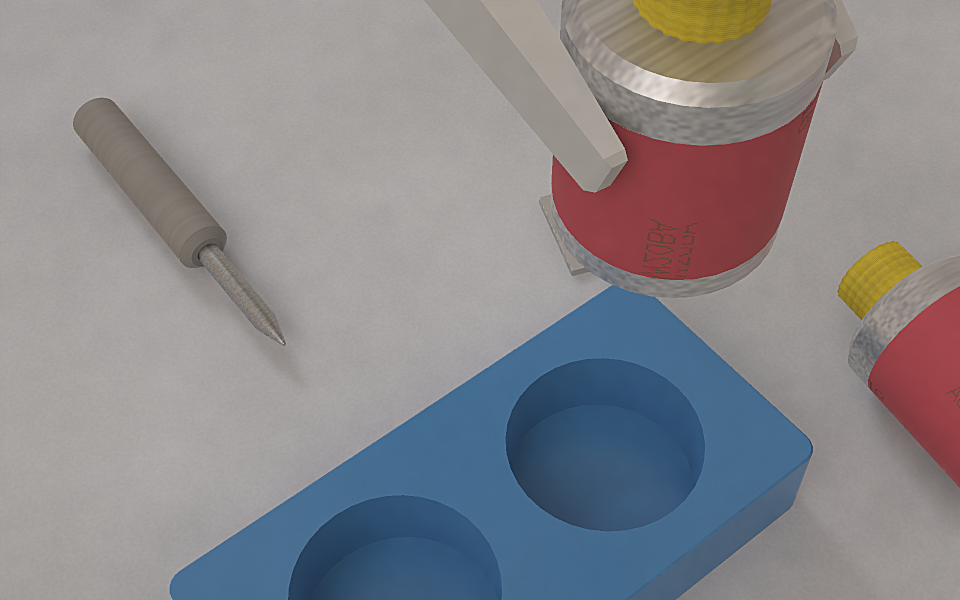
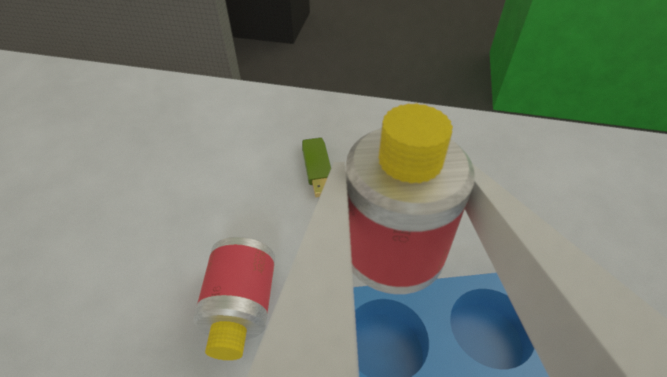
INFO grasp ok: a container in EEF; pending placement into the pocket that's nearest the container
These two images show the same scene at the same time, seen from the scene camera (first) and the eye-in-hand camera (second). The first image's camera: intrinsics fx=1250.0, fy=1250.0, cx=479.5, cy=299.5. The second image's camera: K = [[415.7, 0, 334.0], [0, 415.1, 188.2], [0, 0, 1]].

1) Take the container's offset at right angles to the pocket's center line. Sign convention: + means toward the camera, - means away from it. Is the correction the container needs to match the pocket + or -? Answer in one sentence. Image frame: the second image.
The correction is +.

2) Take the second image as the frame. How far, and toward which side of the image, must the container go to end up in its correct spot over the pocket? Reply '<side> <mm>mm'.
right 4.6mm

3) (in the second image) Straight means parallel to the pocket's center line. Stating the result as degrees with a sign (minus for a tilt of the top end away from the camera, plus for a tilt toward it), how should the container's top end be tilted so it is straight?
+1.8°
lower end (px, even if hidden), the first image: (662, 213)
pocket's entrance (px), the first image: (604, 440)
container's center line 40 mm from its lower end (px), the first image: (698, 10)
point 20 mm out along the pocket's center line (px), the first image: (610, 385)
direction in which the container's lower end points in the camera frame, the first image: [0.01, 0.57, 0.82]
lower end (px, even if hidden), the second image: (393, 251)
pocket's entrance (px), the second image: (386, 338)
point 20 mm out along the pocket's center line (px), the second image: (390, 319)
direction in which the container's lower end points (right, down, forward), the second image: [0.00, 0.68, 0.73]
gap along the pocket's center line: 6.85 cm
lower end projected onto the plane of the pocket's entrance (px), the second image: (377, 331)
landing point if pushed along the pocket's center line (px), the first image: (630, 443)

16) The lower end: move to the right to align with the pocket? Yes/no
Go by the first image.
no
